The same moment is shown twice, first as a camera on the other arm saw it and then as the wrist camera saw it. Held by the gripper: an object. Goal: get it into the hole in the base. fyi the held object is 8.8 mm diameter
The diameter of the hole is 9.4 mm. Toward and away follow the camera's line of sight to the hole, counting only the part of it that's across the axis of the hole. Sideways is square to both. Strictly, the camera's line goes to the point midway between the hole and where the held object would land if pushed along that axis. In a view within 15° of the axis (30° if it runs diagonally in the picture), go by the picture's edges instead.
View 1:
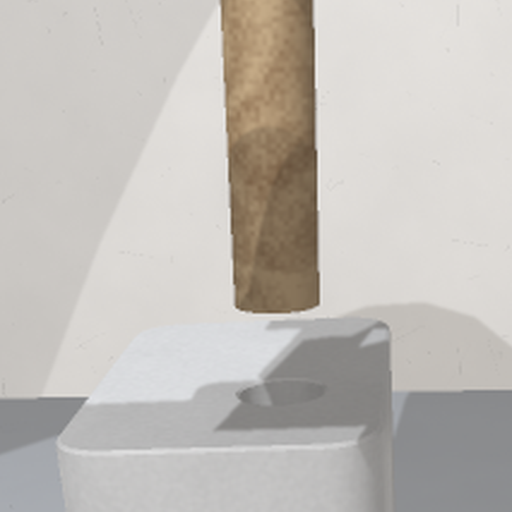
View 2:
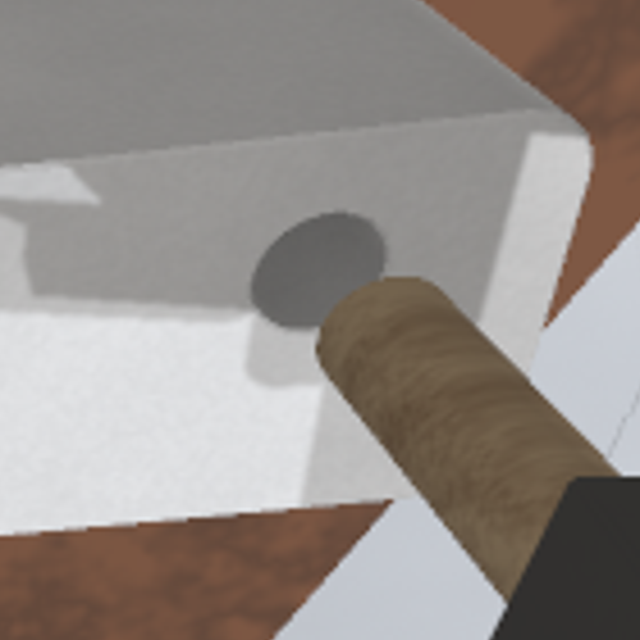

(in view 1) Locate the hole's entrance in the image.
x=281, y=391

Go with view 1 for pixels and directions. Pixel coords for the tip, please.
x=277, y=304

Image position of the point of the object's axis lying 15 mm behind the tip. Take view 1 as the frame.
x=272, y=153

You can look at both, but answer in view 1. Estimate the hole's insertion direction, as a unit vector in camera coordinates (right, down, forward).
[0.06, 0.90, 0.43]

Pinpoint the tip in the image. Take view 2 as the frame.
x=383, y=333

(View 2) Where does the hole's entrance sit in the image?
x=320, y=274

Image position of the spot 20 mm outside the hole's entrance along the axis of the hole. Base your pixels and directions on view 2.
x=440, y=415

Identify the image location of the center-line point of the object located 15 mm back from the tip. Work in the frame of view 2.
x=478, y=442

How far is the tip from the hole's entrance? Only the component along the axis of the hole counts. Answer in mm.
9.6 mm

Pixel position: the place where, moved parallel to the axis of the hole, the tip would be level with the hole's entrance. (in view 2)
x=328, y=271

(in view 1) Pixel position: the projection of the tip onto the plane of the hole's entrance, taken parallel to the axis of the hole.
x=283, y=392
